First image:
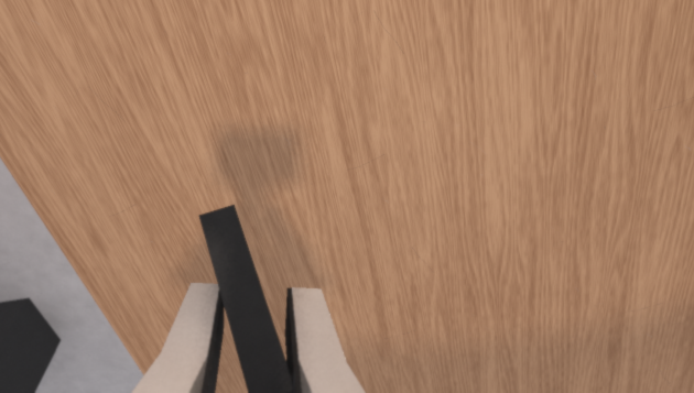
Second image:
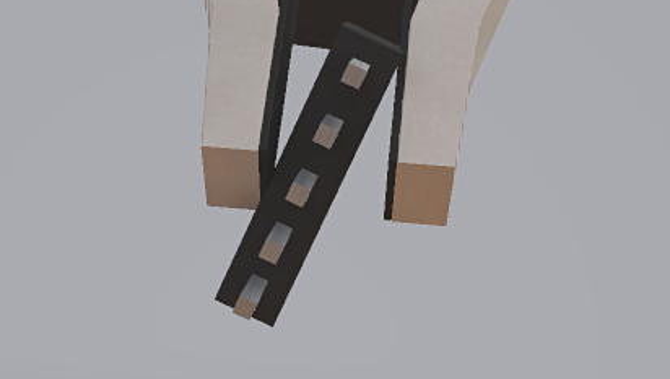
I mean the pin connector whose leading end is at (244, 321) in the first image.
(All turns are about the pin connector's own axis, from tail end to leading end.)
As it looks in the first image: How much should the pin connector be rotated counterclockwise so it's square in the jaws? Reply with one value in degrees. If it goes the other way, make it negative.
-21

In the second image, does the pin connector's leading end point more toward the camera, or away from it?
toward

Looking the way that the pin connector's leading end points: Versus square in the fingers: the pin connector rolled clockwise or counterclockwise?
counterclockwise

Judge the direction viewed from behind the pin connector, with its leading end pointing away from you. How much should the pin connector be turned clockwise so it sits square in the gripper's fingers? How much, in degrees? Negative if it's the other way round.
21

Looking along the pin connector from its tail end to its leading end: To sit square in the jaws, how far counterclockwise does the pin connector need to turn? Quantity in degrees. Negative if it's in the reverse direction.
-21
